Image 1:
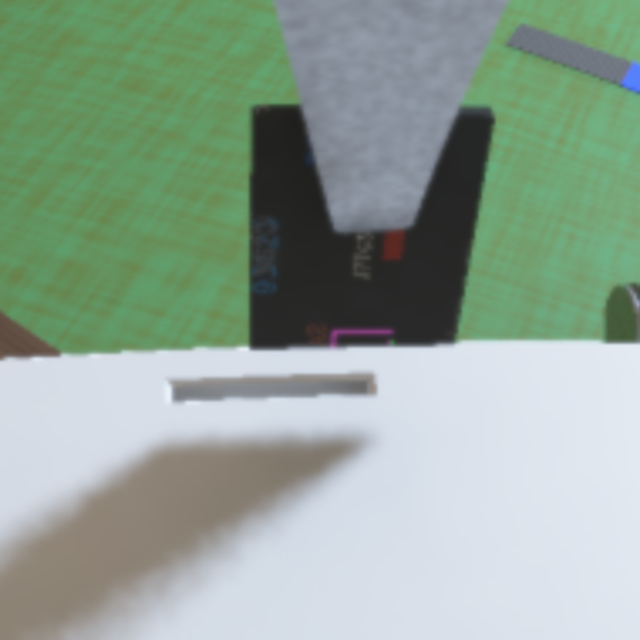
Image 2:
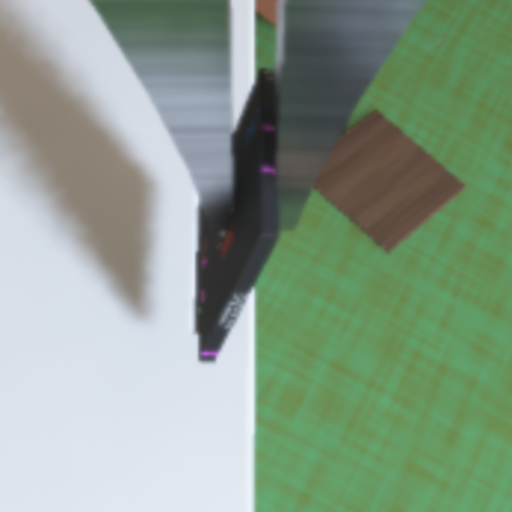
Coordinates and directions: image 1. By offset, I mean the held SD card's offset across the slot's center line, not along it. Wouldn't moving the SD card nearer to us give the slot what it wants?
Yes
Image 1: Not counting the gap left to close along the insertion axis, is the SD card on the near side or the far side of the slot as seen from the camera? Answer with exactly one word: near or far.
far
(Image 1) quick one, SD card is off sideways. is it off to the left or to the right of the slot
to the right
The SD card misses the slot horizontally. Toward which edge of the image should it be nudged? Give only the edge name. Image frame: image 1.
left
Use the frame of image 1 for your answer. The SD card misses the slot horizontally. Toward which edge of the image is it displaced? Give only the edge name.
right
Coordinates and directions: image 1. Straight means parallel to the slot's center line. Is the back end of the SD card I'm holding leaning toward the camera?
No.
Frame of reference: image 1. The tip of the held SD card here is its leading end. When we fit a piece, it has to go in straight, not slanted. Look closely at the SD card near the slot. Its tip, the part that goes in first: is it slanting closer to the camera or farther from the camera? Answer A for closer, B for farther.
A
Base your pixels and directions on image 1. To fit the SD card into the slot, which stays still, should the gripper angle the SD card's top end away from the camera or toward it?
Angle the top end 4 degrees toward the camera.
